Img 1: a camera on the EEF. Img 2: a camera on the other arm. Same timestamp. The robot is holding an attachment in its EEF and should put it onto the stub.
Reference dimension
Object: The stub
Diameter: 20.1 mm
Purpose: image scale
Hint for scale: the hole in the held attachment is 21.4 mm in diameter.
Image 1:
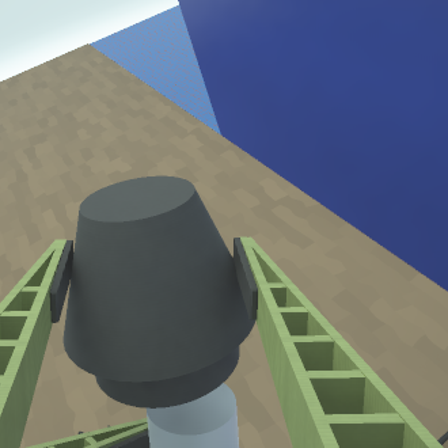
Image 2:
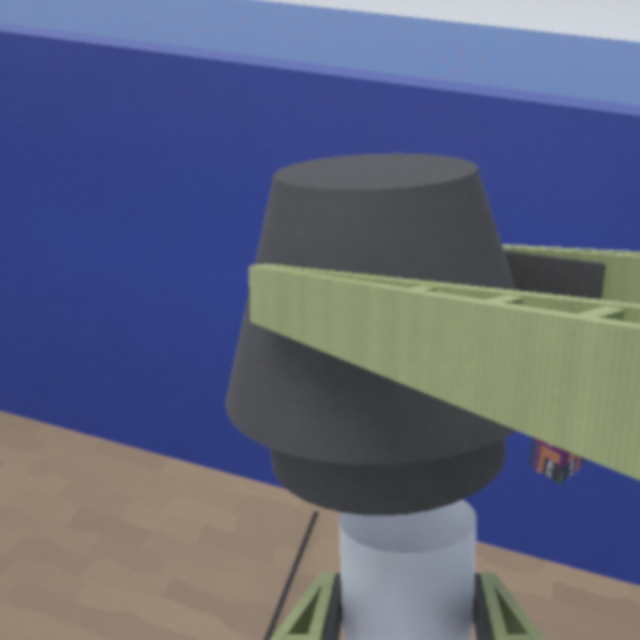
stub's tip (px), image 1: (190, 403)
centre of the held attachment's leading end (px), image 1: (167, 357)
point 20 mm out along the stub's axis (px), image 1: (184, 322)
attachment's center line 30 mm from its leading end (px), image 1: (143, 232)
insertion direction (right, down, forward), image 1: [0.09, 0.97, 0.22]
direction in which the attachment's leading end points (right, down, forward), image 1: [0.17, 0.95, 0.25]
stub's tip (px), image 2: (407, 517)
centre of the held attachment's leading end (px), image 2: (389, 453)
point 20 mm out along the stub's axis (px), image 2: (407, 389)
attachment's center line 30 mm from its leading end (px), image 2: (378, 236)
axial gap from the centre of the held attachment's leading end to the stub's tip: 11.9 mm
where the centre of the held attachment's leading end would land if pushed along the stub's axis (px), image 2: (389, 529)
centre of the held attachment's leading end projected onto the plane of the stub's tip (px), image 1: (171, 405)

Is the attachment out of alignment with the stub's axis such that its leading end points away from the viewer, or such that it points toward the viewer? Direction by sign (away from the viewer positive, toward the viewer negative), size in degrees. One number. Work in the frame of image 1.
1

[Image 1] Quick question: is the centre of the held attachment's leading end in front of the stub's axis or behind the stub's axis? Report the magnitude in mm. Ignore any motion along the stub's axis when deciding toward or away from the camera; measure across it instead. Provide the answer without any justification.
in front, 0.1 mm

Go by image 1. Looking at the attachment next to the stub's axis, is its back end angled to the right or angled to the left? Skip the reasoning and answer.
left

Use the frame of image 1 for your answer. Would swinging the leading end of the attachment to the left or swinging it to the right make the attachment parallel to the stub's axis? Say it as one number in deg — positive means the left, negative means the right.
5

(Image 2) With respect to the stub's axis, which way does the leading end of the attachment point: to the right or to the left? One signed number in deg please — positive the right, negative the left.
2

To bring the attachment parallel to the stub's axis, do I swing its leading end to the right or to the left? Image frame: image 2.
left
